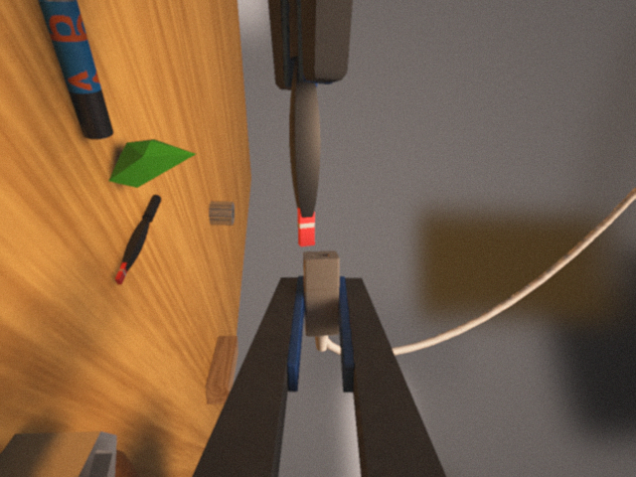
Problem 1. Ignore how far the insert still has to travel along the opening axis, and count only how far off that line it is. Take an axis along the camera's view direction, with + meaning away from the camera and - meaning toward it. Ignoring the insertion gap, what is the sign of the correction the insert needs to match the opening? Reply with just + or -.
+
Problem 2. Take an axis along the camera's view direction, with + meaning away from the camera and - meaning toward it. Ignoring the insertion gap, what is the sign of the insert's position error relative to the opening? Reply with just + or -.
-
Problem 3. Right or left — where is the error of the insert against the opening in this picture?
Left
